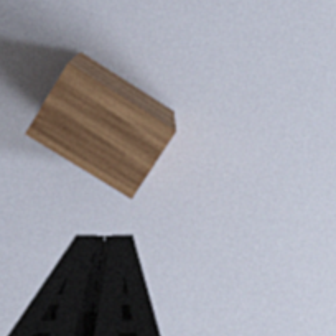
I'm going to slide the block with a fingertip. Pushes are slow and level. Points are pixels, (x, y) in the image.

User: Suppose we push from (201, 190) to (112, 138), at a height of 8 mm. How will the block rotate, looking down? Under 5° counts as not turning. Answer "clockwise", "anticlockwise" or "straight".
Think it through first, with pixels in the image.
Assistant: In the image, it goes mostly left.
The center of mass is at (104, 121). Projected to the push's height, it's at (107, 115).
The push's line passes below the center of mass.
Pushing left, below the center of mass, turns it clockwise.
Answer: clockwise
